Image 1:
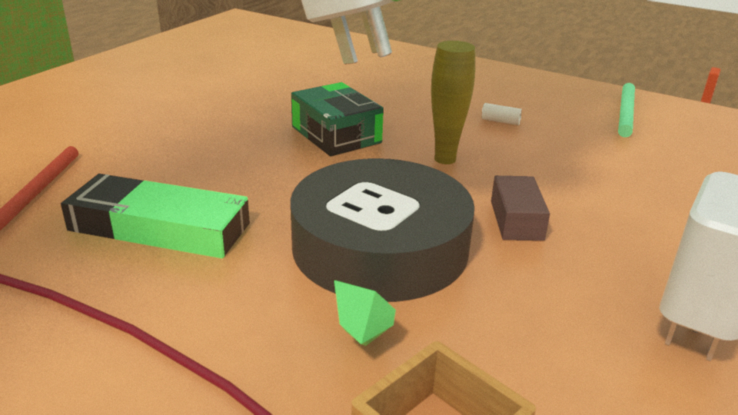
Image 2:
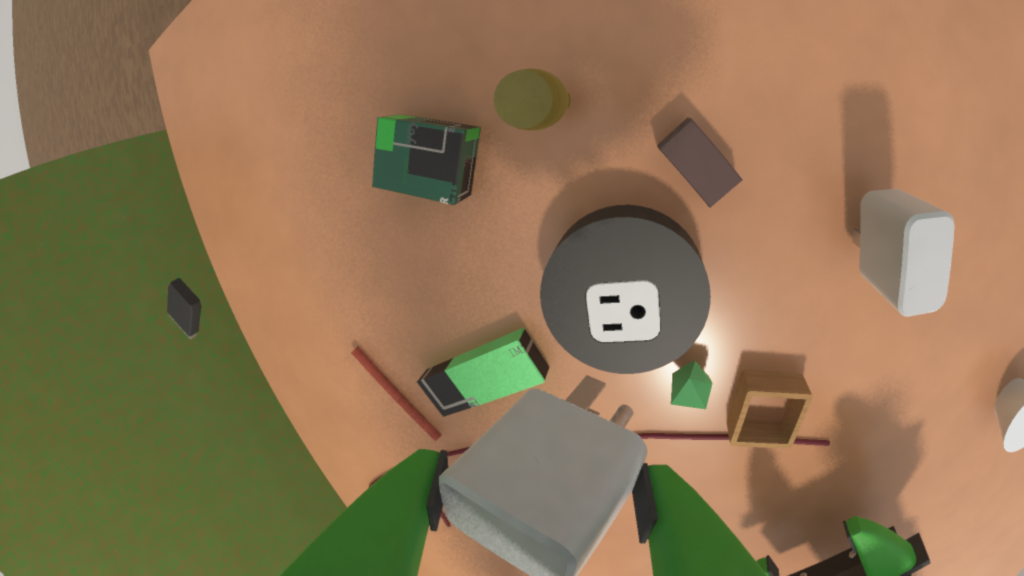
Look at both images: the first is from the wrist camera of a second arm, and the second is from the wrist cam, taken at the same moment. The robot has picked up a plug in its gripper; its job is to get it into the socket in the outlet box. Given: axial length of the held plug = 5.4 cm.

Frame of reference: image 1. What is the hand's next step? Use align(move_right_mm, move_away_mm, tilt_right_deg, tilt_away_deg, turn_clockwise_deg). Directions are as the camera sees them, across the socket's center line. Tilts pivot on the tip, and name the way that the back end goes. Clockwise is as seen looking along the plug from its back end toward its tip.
align(1.4, -0.2, 18, -11, -14)
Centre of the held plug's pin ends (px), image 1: [374, 56]
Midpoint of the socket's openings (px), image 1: [373, 204]
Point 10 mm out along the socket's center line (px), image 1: [374, 181]
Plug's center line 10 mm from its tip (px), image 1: [366, 26]
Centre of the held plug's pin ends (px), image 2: [609, 402]
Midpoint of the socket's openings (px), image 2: [623, 312]
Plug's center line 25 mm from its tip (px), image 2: [566, 458]
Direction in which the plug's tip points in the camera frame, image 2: [0.59, -0.42, 0.69]
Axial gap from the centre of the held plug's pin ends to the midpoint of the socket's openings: 57.1 mm
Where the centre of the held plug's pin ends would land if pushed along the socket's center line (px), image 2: [620, 314]
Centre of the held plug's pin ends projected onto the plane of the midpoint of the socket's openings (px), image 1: [369, 204]
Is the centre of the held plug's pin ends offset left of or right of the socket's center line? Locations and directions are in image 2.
Left
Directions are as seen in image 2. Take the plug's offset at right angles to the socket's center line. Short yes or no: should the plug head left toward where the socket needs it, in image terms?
No
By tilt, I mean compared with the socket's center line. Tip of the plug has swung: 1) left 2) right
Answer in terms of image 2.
2
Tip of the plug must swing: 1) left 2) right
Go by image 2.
1
